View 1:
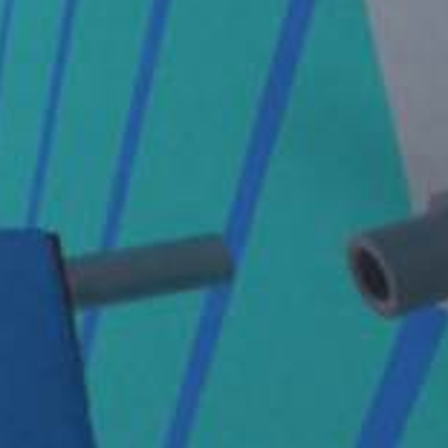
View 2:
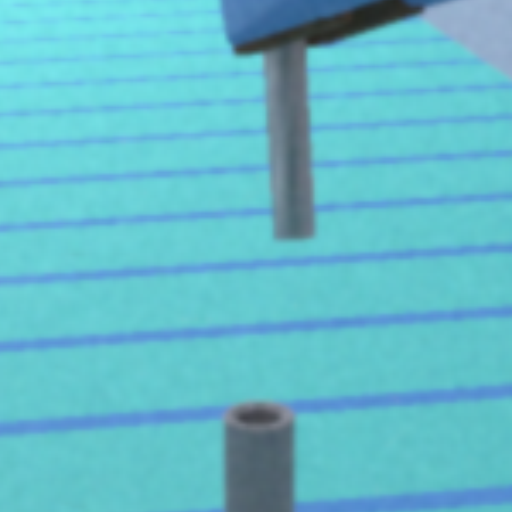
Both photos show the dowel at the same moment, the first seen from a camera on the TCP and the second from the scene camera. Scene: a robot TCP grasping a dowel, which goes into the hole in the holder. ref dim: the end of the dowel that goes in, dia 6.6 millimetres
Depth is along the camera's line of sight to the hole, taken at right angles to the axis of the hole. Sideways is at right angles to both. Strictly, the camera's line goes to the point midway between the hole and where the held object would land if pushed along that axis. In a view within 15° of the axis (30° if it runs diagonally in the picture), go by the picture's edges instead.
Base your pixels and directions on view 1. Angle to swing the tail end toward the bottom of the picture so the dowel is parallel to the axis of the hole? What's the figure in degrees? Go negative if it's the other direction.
5
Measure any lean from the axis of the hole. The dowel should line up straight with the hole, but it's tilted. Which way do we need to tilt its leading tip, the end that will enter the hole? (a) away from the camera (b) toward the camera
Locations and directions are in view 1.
a
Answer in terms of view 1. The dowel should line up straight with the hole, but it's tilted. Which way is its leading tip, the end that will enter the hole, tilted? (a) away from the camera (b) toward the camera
b
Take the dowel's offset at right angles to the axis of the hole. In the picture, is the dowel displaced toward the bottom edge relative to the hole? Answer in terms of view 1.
No
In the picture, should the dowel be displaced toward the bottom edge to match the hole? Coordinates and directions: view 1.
Yes
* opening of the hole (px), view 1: (369, 276)
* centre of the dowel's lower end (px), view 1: (223, 257)
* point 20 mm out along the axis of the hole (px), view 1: (271, 309)
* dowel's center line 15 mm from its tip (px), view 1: (136, 272)
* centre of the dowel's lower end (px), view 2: (294, 236)
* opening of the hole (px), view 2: (258, 414)
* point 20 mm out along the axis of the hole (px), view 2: (258, 294)
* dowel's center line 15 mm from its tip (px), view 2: (289, 138)
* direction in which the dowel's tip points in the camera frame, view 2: [0.08, 0.94, 0.34]
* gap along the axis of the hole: 27.1 mm
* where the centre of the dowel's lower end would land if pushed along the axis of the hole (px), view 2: (293, 398)
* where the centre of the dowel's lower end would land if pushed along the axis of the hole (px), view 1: (356, 217)
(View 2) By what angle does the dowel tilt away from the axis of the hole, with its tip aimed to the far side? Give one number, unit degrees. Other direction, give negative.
-6
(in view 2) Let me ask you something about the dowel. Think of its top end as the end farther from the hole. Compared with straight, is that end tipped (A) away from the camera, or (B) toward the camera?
A
